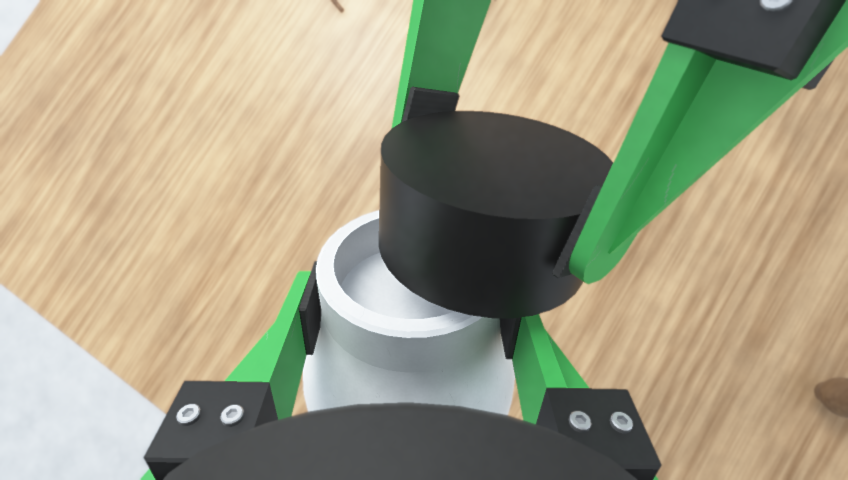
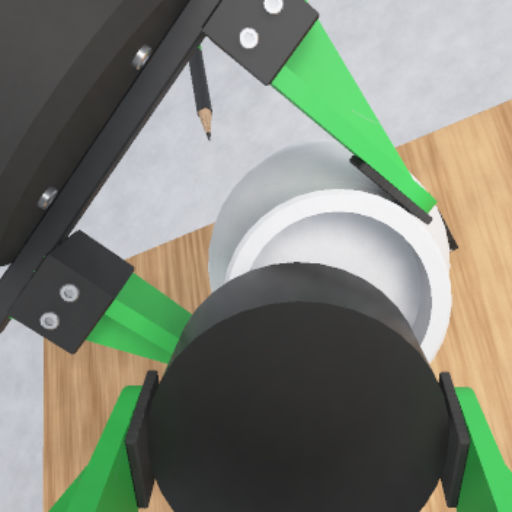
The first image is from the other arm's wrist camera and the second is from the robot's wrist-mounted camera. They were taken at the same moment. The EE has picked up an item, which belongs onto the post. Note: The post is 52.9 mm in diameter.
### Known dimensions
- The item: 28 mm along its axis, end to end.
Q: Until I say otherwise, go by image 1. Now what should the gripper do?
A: Tilt the item's rear end 2° left and 3° to the near side, pivoting on its leading end. Shift the item 18.7 mm left and 5.3 mm to the near side. Then guide it straight on.
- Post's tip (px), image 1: (412, 259)
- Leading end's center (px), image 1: (481, 244)
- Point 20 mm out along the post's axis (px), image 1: (414, 199)
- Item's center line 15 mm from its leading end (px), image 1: (489, 198)
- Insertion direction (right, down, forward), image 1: [-0.04, 0.78, 0.63]
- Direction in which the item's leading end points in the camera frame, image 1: [-0.08, 0.81, 0.58]
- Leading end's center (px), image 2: (298, 383)
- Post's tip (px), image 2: (337, 307)
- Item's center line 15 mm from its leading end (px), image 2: (299, 413)
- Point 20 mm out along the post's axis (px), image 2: (343, 332)
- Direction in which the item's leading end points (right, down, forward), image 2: [-0.05, -0.35, 0.94]
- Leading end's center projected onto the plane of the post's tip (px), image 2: (298, 378)
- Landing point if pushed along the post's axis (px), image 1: (479, 252)
